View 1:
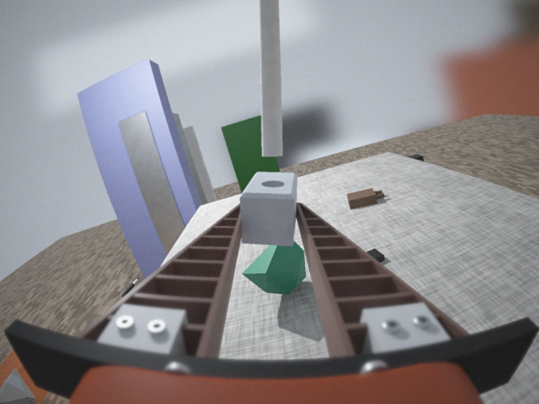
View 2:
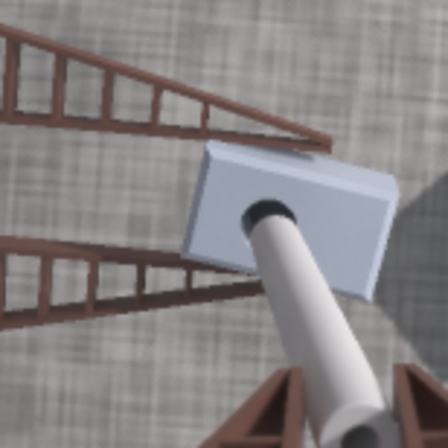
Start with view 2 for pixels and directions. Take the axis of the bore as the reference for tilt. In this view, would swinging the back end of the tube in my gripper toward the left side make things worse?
No

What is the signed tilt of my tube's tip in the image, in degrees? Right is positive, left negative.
-7°

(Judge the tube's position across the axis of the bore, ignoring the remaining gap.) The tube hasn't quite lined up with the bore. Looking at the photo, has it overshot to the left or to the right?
It has overshot to the right.
